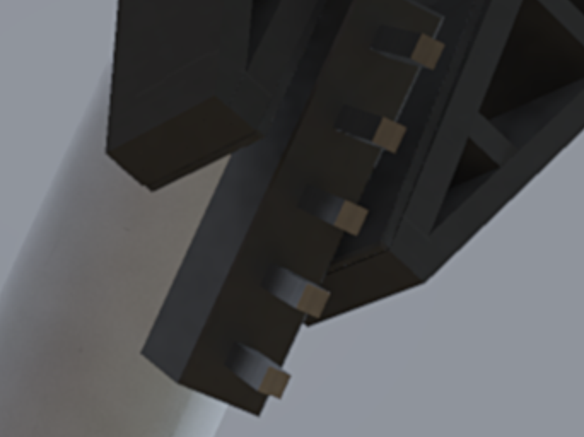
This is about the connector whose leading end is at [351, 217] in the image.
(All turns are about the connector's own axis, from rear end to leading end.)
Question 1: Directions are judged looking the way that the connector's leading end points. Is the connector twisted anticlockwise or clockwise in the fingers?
clockwise

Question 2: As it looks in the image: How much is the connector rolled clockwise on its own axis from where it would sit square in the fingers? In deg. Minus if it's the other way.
-16
